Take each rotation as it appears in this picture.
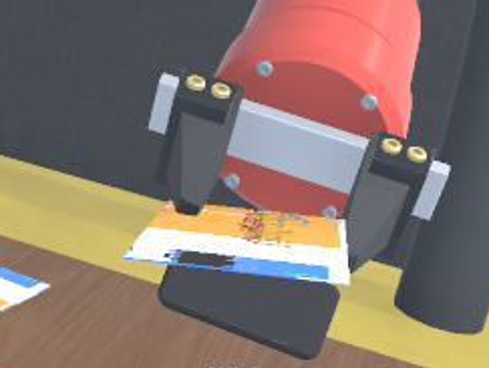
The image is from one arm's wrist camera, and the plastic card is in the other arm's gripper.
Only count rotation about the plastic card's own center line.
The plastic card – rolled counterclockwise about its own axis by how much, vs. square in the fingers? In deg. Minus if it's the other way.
12

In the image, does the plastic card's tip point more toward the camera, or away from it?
toward

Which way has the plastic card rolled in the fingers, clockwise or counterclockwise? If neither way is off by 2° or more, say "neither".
counterclockwise
